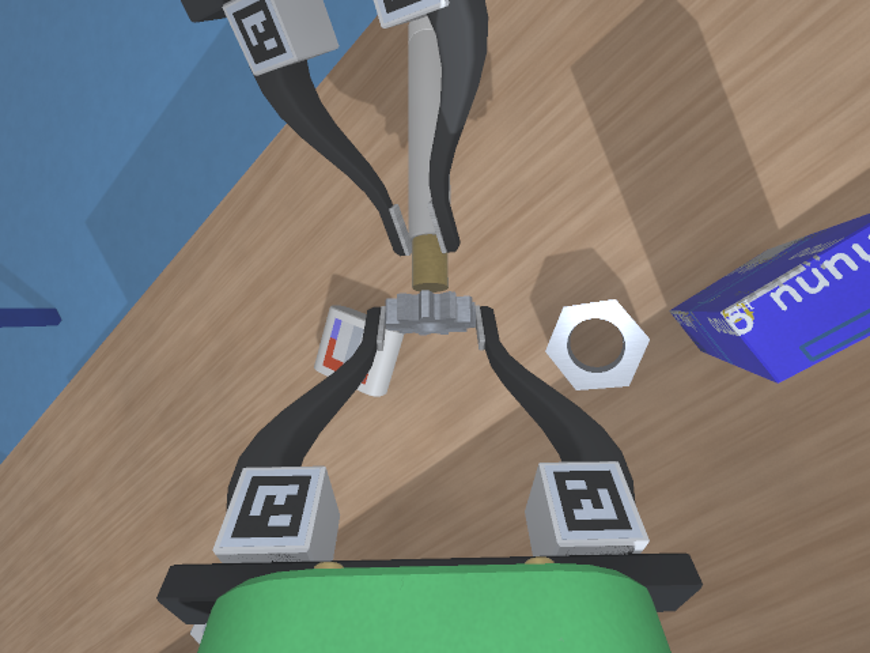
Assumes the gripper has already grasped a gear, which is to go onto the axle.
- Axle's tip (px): [430, 287]
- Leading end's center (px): [430, 302]
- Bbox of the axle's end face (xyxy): [412, 282, 448, 292]
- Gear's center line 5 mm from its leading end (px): [430, 317]
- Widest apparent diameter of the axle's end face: 36 px
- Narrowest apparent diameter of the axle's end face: 10 px
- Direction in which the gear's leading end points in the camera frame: [-0.01, -0.98, 0.21]
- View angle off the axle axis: 74°

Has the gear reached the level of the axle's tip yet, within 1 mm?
No
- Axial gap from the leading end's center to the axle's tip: 6.7 mm
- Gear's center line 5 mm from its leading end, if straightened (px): [430, 317]

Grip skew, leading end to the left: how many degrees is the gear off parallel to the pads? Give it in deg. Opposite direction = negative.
0

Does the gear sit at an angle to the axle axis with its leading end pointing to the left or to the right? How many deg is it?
0°
